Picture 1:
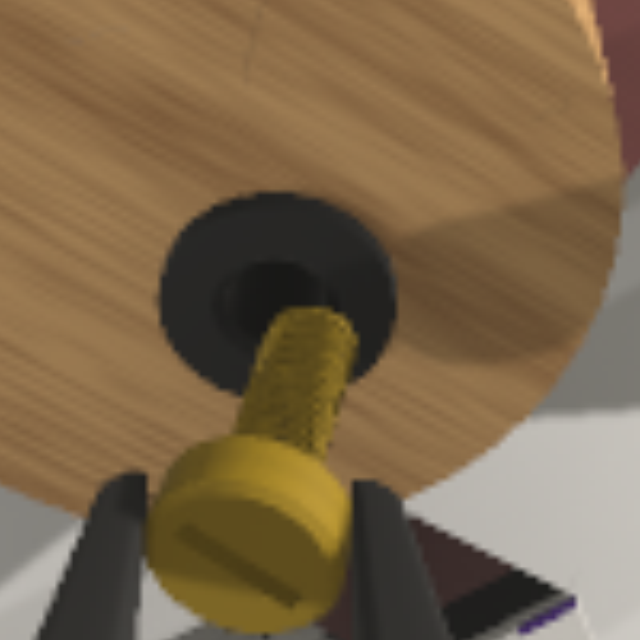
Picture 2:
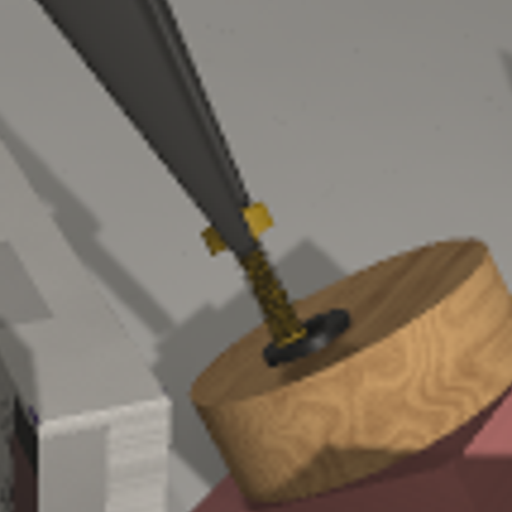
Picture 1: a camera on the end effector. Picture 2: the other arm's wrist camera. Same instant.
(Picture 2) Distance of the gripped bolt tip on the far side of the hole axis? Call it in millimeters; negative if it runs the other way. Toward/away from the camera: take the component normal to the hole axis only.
-3
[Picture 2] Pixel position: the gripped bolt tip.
[291, 338]
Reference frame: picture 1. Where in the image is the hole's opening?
[275, 309]
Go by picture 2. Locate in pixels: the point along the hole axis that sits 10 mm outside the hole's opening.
[283, 291]
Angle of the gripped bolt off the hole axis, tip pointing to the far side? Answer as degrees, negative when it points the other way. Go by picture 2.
-7.3
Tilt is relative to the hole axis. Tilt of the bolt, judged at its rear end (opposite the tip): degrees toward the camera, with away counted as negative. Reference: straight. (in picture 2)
-7.3°
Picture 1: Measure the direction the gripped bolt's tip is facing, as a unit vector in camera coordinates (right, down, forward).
[0.27, -0.59, 0.76]
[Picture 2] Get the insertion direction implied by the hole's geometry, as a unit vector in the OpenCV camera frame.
[0.45, 0.87, 0.18]
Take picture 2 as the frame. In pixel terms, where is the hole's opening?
[304, 332]
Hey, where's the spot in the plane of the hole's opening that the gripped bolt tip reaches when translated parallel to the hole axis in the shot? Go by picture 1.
[312, 337]
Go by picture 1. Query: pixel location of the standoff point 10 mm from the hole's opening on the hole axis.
[266, 379]
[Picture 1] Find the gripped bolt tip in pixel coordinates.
[312, 341]
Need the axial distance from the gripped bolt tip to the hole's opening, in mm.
1 mm
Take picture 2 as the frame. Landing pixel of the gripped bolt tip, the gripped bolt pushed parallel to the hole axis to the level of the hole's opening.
[292, 341]
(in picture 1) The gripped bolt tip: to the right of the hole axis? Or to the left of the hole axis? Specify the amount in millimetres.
Right, 3 mm
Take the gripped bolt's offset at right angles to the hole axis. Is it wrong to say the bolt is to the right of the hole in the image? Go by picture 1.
No
